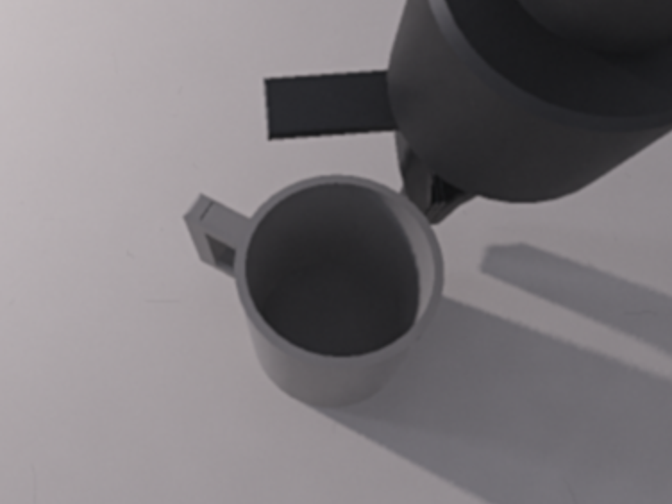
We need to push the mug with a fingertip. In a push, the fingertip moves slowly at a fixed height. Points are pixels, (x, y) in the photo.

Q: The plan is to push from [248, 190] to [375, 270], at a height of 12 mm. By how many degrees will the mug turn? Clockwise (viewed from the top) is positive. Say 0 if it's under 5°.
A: 46
